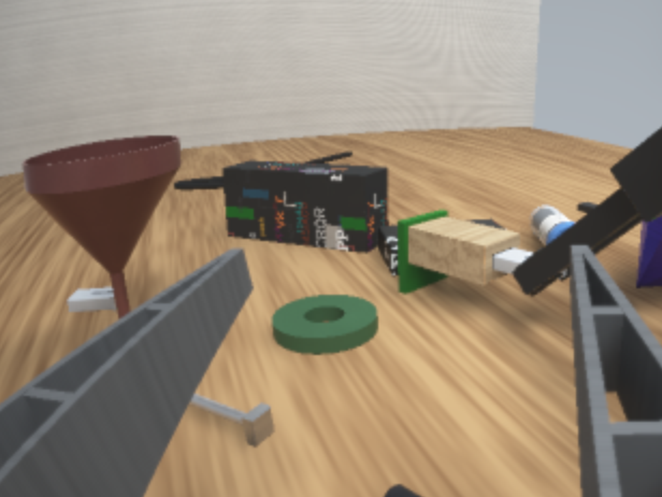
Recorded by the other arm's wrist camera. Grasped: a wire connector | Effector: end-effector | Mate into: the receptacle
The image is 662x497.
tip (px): (503, 258)
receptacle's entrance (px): (502, 258)
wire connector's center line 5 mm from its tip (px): (512, 260)
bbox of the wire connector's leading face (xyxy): [492, 247, 513, 270]
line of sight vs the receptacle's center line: 56.4 degrees
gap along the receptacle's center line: 0 mm
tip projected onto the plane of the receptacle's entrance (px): (502, 258)
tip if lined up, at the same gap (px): (503, 258)
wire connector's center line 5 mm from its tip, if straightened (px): (512, 261)
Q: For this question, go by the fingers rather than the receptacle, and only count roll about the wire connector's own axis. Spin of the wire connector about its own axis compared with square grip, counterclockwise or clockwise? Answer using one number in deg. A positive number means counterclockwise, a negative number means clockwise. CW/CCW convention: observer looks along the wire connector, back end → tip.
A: 0.0
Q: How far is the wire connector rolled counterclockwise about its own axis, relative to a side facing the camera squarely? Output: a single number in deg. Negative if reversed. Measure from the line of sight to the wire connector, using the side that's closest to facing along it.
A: 21.6
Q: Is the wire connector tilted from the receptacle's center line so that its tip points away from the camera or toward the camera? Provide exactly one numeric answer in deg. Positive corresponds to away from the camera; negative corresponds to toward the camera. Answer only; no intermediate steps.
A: -0.3
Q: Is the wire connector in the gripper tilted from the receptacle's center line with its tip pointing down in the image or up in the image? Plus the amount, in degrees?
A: 0.4 degrees down
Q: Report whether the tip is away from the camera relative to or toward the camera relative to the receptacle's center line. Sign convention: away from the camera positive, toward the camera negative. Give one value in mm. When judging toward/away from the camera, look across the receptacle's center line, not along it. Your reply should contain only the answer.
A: 0
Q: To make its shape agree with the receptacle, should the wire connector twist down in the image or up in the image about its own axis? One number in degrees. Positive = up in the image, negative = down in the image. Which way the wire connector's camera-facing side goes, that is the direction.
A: 0.0
